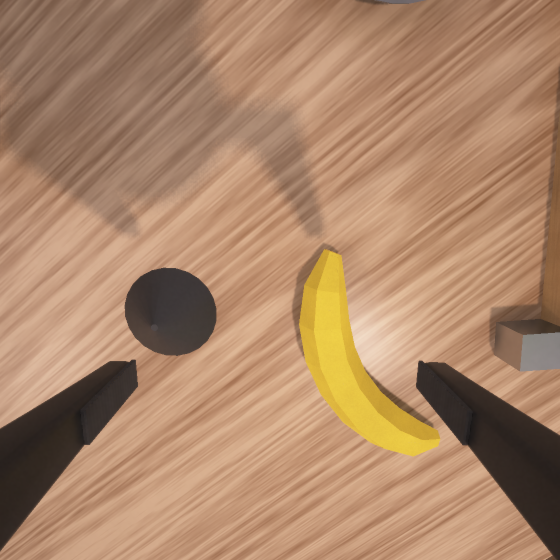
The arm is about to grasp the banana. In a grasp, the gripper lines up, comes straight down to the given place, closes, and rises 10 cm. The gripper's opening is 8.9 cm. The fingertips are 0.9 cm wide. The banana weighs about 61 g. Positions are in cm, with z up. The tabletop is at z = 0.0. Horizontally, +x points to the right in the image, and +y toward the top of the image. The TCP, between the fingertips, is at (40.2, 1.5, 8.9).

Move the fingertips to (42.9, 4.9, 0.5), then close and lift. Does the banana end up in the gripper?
No
